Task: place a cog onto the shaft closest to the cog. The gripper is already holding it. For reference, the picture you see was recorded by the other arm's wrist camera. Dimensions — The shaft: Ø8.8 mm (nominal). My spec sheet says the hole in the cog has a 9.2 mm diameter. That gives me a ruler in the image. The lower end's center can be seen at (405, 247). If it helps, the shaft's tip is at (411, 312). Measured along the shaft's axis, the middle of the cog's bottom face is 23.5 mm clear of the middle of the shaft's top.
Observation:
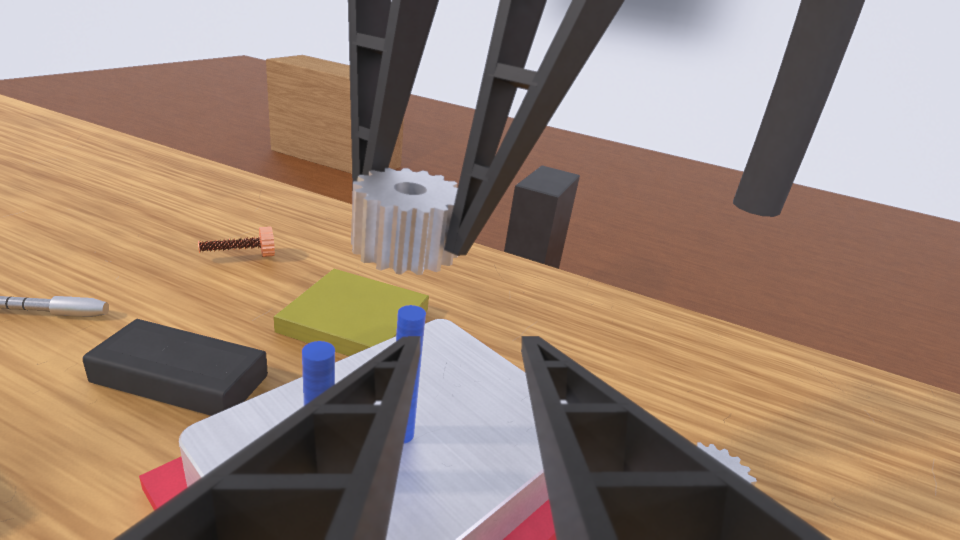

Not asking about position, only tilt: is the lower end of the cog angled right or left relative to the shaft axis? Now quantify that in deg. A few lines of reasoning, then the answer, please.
Lower end at (405, 247)
10 mm back along its center line: (407, 216)
If it were straight, that would be at (407, 216)
The difference has a component of 0.7 px right
At about 3.55 px/mm, that's 0.7 / 3.55 = 0.2 mm
Its top leans asin(0.2 / 10) = 1° that way, so its lower end points left
Answer: Left, 1°
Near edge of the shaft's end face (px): (411, 320)
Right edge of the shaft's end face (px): (425, 313)
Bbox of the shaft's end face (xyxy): [397, 305, 425, 320]
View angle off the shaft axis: 56°
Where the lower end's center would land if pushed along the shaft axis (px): (400, 314)
